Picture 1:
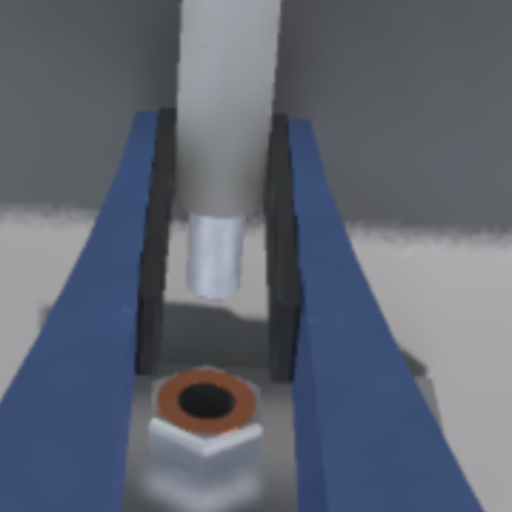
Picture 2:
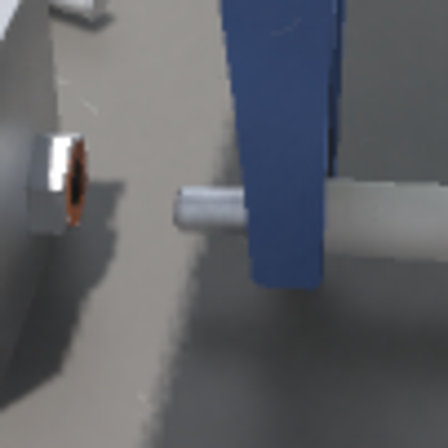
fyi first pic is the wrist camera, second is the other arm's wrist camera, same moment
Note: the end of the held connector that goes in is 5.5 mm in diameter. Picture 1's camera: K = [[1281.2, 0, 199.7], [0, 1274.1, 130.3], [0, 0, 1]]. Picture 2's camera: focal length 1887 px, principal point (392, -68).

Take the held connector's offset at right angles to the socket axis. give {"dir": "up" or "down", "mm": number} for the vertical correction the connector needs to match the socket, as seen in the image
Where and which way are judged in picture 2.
{"dir": "up", "mm": 2}

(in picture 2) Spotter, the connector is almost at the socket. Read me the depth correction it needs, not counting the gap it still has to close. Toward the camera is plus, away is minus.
+2 mm

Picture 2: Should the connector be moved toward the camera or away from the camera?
toward the camera
